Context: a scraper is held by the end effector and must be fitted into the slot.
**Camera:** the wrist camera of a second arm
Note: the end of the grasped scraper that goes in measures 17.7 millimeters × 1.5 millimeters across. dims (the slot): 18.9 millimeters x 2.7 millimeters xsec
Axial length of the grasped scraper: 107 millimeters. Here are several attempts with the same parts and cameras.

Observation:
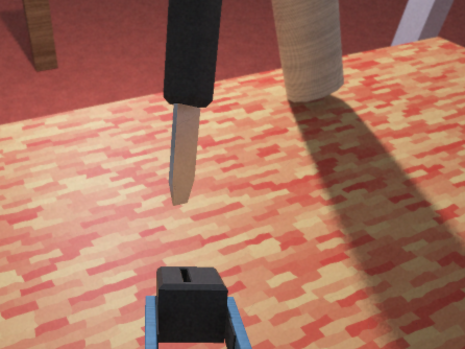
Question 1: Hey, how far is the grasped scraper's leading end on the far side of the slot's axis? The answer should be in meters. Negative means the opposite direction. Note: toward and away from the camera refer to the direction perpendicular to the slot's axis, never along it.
-0.0047

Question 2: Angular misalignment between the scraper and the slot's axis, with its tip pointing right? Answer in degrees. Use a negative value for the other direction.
-2

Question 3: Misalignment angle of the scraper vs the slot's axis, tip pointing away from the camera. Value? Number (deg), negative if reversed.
1

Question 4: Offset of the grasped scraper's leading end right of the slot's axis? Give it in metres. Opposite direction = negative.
-0.0030

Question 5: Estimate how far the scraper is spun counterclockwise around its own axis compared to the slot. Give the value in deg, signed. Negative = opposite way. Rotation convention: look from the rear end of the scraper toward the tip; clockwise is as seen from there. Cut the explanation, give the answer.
-30

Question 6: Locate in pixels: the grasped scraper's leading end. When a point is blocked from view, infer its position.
[180, 204]

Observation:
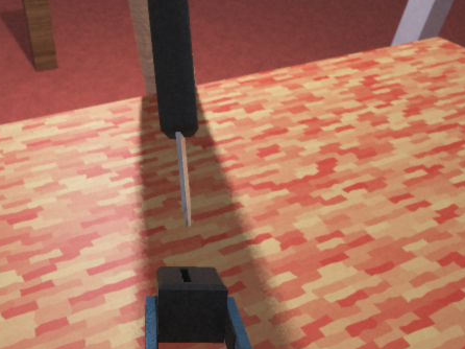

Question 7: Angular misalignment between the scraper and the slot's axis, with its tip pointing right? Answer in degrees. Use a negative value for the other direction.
8

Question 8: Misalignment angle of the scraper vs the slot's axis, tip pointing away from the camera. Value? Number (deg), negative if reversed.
-7

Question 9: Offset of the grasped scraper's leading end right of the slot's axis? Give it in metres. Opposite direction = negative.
0.0003

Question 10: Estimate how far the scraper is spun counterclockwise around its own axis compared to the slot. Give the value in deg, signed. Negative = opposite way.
-10

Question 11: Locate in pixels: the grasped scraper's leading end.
[188, 226]

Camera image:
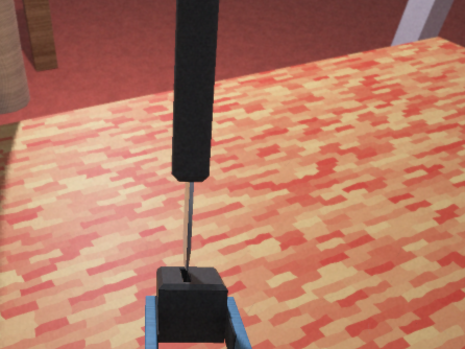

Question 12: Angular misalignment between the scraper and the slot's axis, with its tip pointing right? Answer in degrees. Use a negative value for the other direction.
0

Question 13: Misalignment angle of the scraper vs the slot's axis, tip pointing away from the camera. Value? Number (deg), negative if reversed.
0

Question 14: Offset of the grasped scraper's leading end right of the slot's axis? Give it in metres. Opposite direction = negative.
0.0000

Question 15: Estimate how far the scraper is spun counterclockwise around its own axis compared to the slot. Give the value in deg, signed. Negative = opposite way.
0

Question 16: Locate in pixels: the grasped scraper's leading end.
[185, 266]

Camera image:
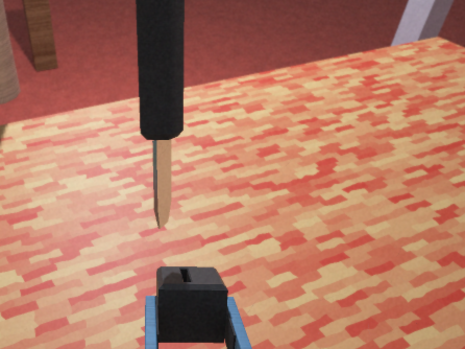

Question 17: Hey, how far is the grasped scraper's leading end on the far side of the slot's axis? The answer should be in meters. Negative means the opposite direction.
0.0077

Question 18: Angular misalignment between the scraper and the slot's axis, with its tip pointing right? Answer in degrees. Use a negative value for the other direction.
2

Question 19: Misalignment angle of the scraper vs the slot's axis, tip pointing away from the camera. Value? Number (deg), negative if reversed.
6

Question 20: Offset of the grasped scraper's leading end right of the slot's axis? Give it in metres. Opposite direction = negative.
-0.0092

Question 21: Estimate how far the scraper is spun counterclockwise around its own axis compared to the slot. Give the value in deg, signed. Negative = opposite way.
-19

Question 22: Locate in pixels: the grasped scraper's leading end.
[163, 225]

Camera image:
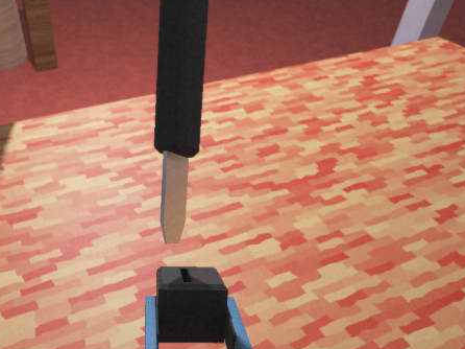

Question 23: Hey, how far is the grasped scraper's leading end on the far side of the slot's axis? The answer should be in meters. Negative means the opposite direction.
-0.0005

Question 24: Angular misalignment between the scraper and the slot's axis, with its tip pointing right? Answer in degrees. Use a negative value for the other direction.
-1

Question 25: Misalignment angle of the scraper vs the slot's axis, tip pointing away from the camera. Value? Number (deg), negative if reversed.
-10

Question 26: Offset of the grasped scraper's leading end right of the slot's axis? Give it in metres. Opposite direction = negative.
-0.0055

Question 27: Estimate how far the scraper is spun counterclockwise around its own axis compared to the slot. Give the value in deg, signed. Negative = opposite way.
-31

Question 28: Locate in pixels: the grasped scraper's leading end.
[172, 243]
